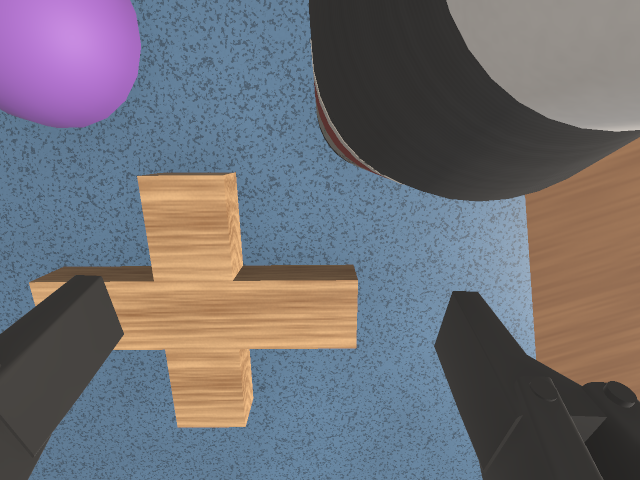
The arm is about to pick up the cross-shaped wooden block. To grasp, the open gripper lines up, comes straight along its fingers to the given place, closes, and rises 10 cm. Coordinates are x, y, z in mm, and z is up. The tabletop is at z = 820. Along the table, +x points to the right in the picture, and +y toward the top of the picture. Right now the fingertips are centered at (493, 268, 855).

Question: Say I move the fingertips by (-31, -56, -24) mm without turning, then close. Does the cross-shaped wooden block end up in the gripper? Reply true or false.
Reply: true

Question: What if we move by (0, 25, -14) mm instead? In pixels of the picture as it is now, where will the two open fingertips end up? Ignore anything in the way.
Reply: (127, 215) and (434, 228)
